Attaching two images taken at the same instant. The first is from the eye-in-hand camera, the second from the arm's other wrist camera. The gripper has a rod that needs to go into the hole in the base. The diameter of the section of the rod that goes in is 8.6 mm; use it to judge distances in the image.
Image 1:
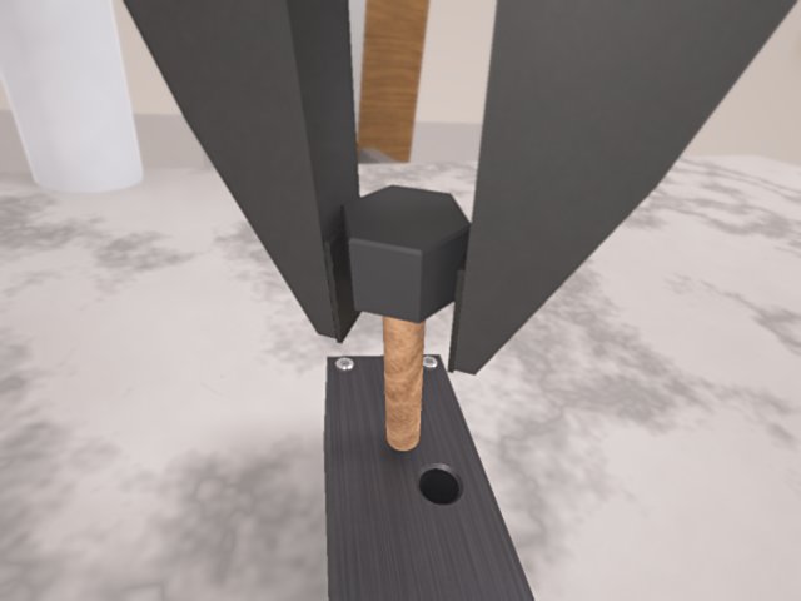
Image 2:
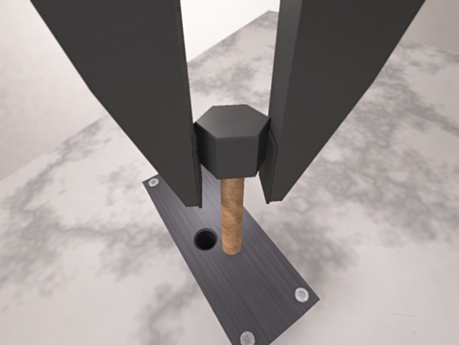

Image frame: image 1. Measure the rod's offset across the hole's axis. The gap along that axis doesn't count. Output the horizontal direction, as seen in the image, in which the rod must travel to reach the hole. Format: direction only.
right

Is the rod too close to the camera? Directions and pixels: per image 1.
No.

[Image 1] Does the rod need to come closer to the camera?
Yes.

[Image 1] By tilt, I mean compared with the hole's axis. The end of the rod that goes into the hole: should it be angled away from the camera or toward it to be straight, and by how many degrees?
Toward the camera, 10°

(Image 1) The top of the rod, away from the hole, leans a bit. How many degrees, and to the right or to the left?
5° to the left
